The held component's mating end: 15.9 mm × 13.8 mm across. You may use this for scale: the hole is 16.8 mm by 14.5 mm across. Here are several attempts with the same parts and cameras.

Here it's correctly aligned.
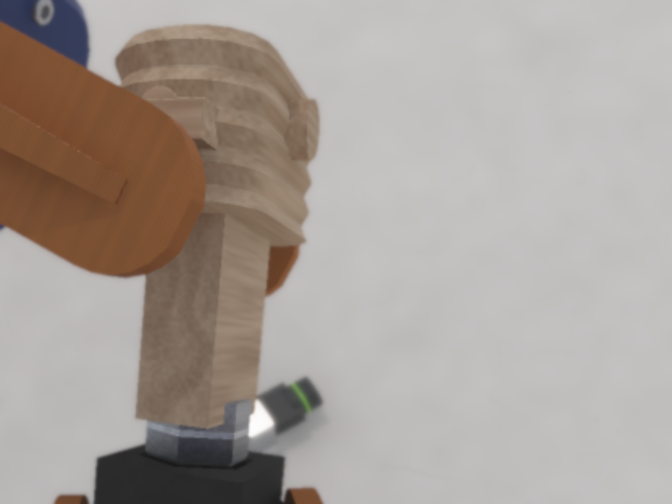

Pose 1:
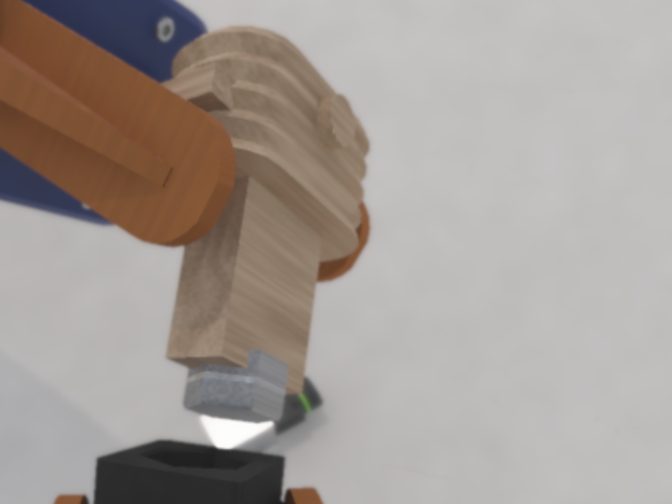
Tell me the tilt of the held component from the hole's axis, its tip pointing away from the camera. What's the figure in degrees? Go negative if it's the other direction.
-16

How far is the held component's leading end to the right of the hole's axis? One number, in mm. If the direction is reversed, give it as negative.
4.7

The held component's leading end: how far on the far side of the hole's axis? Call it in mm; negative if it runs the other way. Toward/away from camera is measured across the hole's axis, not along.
4.6

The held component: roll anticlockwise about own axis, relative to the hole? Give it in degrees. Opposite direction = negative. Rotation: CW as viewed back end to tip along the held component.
-20

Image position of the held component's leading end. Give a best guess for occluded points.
[230, 414]

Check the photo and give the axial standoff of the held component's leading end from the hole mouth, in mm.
6.4
